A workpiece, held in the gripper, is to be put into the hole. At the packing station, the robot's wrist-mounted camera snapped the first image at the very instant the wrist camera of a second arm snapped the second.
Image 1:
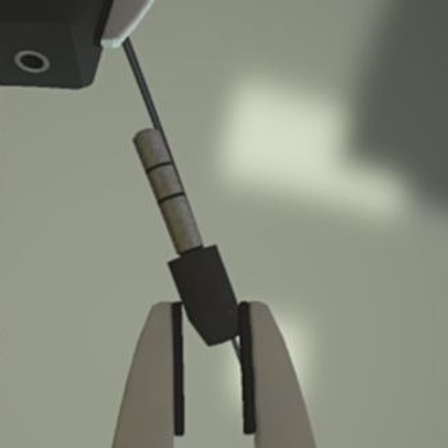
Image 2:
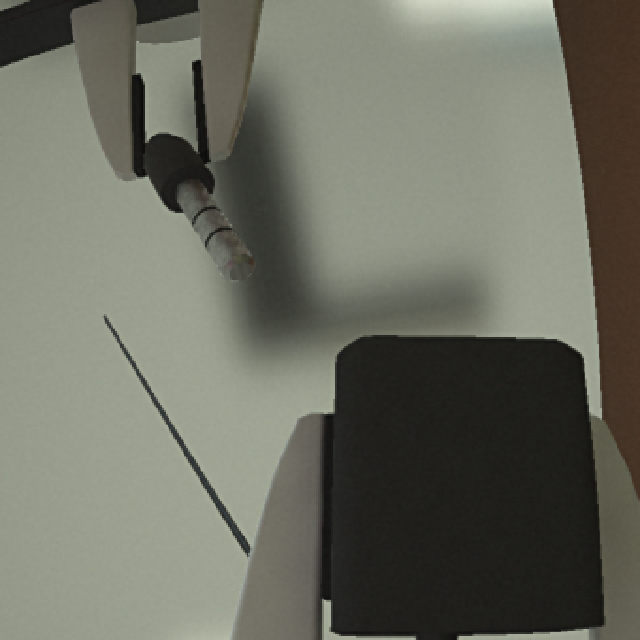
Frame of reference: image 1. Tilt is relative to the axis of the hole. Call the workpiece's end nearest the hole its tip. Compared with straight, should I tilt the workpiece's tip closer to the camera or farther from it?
Farther from the camera.

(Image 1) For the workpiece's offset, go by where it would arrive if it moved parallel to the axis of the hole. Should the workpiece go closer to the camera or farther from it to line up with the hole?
Farther

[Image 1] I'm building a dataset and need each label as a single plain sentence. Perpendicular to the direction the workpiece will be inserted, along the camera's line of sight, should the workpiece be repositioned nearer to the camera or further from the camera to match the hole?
It should be repositioned further from the camera.

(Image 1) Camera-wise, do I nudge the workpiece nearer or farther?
farther

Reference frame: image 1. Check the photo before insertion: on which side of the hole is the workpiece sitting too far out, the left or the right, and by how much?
The right, 31 mm

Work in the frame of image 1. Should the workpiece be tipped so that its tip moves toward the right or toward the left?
Its tip should move toward the right.

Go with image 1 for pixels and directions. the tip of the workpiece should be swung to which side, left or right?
right

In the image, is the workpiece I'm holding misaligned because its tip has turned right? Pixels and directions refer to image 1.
No
